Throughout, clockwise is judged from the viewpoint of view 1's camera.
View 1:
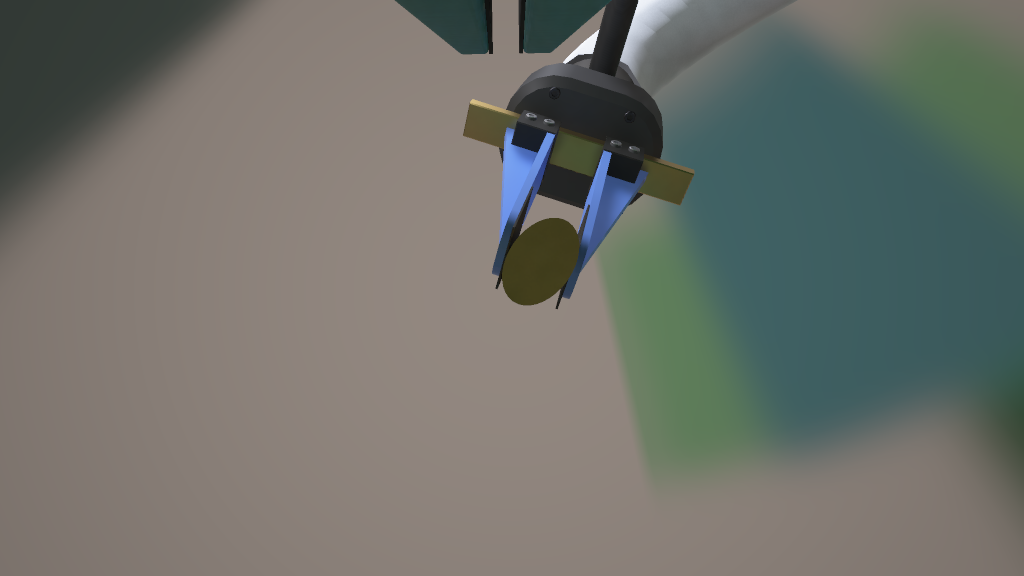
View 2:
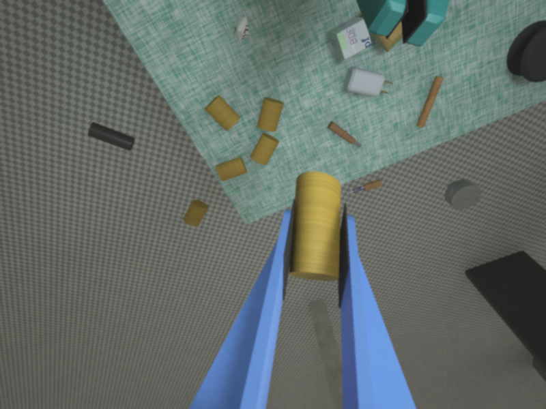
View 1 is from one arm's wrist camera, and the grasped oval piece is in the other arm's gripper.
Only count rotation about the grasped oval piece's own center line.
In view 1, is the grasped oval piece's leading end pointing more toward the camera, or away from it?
toward
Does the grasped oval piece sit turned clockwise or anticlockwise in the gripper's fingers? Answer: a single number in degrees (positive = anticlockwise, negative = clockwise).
-17
